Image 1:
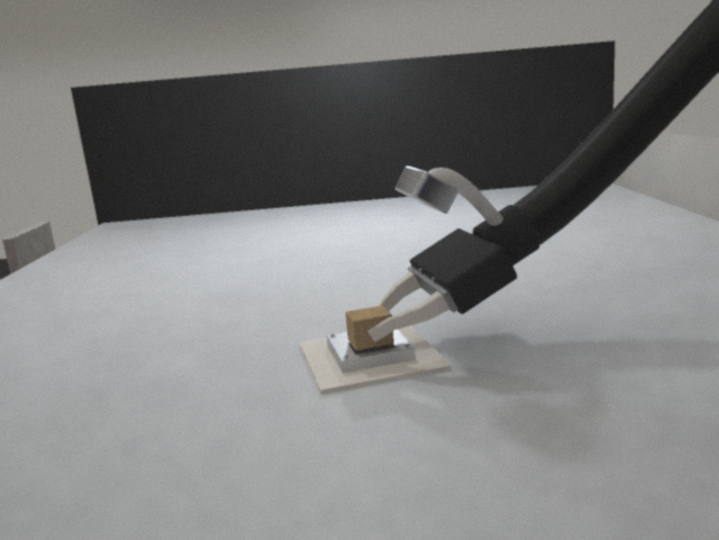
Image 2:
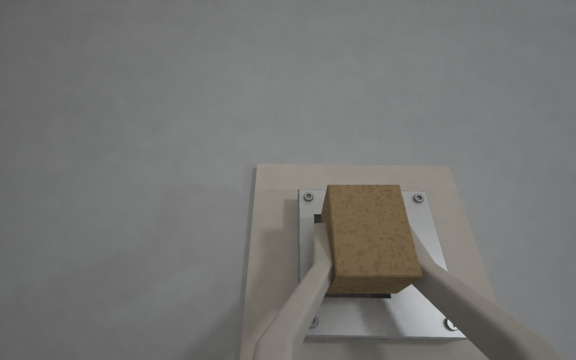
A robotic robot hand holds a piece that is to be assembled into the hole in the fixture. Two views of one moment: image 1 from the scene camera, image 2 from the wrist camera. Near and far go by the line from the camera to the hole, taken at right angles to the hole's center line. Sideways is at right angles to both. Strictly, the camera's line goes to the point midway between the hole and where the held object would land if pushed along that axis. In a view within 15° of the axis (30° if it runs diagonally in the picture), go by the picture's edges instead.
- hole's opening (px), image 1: x=371, y=345
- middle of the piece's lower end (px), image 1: x=370, y=341
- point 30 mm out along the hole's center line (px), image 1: x=369, y=315
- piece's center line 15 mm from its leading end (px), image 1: x=369, y=327
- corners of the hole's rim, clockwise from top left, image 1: x=347, y=342, x=386, y=335, x=396, y=347, x=355, y=354
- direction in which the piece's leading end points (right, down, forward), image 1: [0.08, 0.96, 0.28]
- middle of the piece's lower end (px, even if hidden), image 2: x=355, y=251
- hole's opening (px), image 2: x=349, y=252
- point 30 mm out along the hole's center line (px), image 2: x=363, y=227
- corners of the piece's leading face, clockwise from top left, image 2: x=322, y=215, x=379, y=215, x=394, y=292, x=327, y=292
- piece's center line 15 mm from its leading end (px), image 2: x=362, y=239
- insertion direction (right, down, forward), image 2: [0.00, 0.55, 0.84]
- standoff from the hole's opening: 2.3 mm
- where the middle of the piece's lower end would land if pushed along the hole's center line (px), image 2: x=354, y=252
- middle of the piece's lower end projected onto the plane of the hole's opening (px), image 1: x=370, y=344

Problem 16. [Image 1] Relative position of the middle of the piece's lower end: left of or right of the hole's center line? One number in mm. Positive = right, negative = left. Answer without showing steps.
-0.6

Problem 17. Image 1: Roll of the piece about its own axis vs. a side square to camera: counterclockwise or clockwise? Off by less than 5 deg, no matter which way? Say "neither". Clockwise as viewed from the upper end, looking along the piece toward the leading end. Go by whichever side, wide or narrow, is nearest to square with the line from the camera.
counterclockwise

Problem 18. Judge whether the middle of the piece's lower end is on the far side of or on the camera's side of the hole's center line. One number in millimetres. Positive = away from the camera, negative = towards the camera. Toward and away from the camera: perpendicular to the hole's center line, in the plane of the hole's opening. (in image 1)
2.4

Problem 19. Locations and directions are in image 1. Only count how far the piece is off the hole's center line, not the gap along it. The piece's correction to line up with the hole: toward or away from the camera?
Toward

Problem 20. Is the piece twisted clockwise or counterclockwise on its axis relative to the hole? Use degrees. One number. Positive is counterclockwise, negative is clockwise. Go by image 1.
1

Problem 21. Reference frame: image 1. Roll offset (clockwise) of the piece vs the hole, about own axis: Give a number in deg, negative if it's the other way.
-1
